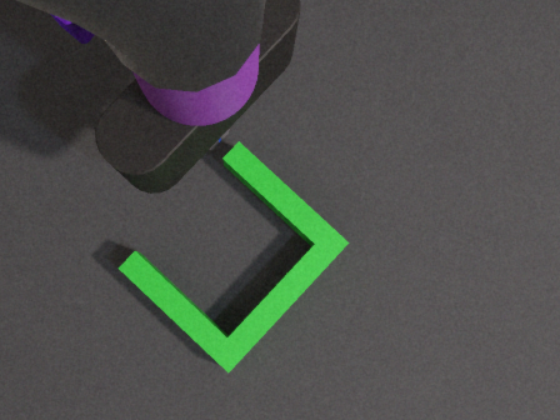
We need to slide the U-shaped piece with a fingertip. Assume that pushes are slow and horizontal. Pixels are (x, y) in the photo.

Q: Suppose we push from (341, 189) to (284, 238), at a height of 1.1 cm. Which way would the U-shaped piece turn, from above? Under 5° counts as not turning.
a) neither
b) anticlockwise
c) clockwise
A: a
